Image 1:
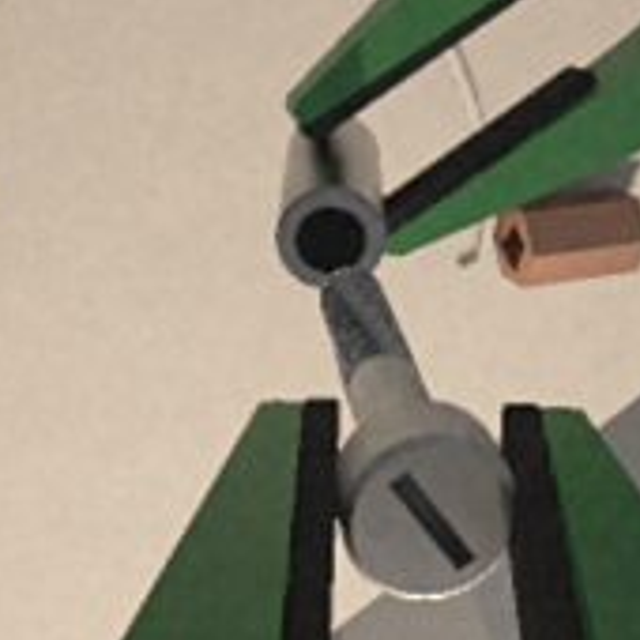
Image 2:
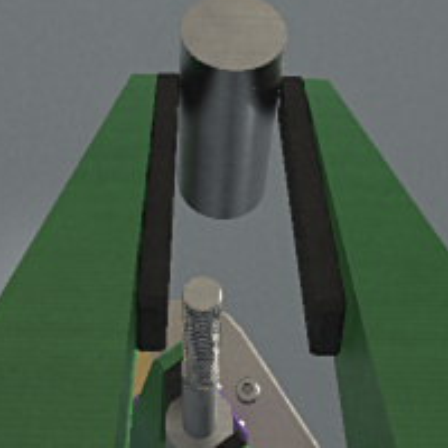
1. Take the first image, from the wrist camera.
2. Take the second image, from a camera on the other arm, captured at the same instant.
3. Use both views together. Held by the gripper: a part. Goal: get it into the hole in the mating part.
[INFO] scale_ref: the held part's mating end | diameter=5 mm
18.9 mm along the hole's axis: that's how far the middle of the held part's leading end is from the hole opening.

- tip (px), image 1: (351, 297)
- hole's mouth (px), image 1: (330, 240)
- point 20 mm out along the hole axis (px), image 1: (328, 338)
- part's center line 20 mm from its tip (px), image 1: (392, 411)
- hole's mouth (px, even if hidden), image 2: (221, 181)
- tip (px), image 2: (202, 292)
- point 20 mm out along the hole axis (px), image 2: (214, 274)
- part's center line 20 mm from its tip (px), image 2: (200, 385)
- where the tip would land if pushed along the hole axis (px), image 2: (207, 204)
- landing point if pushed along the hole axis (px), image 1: (350, 210)

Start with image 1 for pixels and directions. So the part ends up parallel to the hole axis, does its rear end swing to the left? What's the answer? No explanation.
yes

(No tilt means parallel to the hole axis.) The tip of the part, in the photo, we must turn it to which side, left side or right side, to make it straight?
right

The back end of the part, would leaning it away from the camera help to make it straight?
Yes

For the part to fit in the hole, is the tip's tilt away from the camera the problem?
Yes

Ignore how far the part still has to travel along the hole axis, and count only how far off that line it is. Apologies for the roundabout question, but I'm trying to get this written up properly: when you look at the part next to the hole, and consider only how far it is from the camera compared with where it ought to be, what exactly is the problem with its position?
It's too close to the camera

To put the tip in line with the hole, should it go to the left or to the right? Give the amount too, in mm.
left, 2 mm

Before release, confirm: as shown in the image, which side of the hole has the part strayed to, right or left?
Right

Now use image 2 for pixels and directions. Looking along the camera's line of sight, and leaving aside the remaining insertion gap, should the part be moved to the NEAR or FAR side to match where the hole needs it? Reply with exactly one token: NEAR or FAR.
FAR

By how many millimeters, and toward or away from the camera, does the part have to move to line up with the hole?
3 mm away from the camera.
